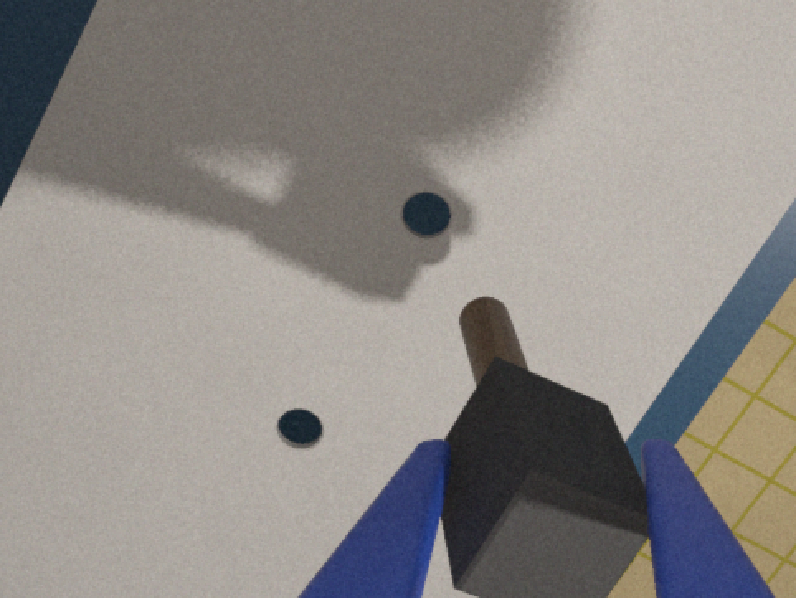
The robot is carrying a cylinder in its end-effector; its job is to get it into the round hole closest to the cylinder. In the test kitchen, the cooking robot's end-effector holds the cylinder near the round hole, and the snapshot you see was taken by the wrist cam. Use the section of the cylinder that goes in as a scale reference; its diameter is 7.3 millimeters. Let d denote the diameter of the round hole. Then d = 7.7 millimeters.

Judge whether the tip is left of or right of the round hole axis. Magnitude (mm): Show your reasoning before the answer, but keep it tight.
Tip at (484, 319), round hole at (426, 216)
Gap along the axis ≈ 24.6 mm
Pushed straight in, it lands at (484, 260)
Its miss has a component of 61.7 px right
Scale that way ≈ 6.22 px/mm
Offset = 61.7 / 6.22 = 9.9 mm
Final answer: Right, 9.9 mm

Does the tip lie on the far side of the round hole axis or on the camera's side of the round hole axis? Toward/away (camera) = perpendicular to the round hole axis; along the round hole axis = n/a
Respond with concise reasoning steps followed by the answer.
Tip at (484, 319), round hole at (426, 216)
Gap along the axis ≈ 24.6 mm
Pushed straight in, it lands at (484, 260)
Its miss has a component of 39.6 px away from the camera
Scale that way ≈ 5.86 px/mm
Offset = 39.6 / 5.86 = 6.8 mm
Final answer: Far side

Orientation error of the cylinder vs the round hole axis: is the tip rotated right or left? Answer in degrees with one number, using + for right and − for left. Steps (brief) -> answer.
Tip at (484, 319)
50 mm back along its center line: (548, 524)
If it were straight, that would be at (482, 501)
The difference has a component of 68.2 px right
At about 9.25 px/mm, that's 68.2 / 9.25 = 7.4 mm
Its back end leans asin(7.4 / 50) = 9° that way, so its tip points left
Final answer: -9

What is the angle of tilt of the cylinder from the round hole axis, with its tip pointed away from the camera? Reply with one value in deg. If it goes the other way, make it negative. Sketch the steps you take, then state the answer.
Tip at (484, 319)
50 mm back along its center line: (548, 524)
If it were straight, that would be at (482, 501)
The difference has a component of 22.8 px away from the camera
At about 8.01 px/mm, that's 22.8 / 8.01 = 2.8 mm
Its back end leans asin(2.8 / 50) = 3° that way, so its tip points towards the camera
Final answer: -3

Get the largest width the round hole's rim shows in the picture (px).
48 px

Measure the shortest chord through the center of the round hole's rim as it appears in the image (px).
45 px

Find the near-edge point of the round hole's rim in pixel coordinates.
(427, 193)

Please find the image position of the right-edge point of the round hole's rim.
(450, 218)

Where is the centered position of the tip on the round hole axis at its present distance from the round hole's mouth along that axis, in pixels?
(418, 270)
